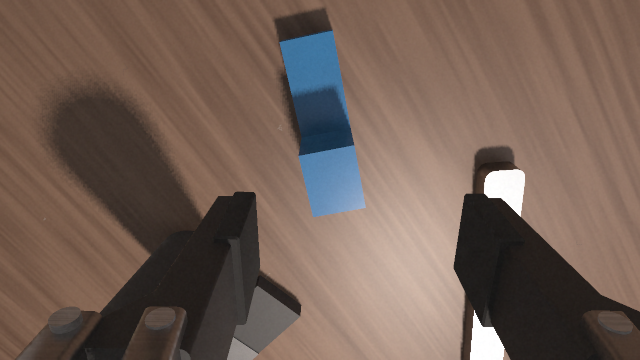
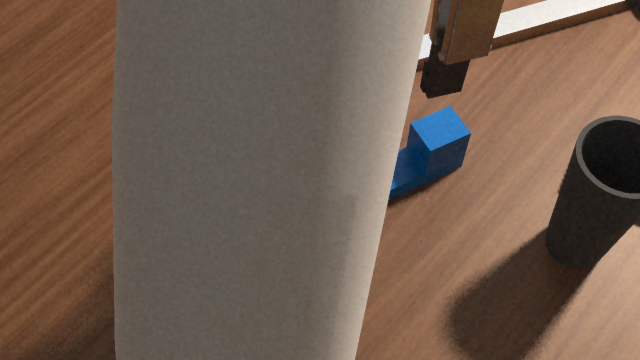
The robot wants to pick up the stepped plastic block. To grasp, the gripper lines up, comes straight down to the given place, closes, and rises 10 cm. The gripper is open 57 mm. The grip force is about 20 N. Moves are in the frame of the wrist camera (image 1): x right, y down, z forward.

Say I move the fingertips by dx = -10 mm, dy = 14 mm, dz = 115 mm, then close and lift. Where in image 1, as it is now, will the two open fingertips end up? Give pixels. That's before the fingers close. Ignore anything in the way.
(270, 230) and (371, 231)

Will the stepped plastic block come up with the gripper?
No
